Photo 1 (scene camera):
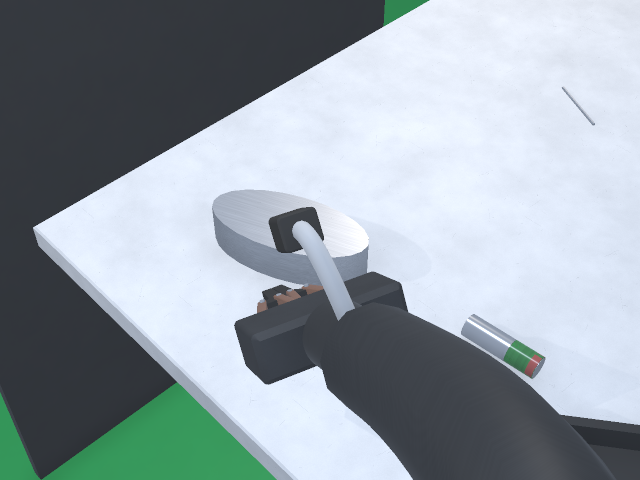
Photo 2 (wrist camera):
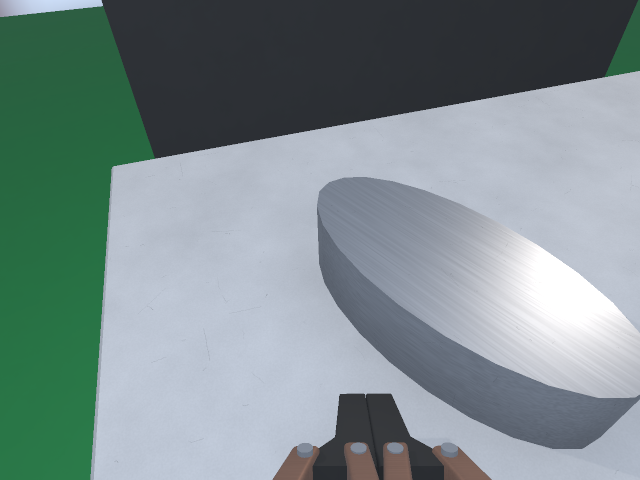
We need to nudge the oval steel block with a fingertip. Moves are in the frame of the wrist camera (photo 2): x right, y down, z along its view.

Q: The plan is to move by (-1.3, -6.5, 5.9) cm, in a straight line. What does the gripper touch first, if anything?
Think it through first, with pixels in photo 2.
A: Path of the gripper's tip: (365, 409) to (328, 235)
Height above the table: 1.4 cm to 2.2 cm
After 3.7 cm, a finger hits the oval steel block at (368, 309).
Answer: The oval steel block
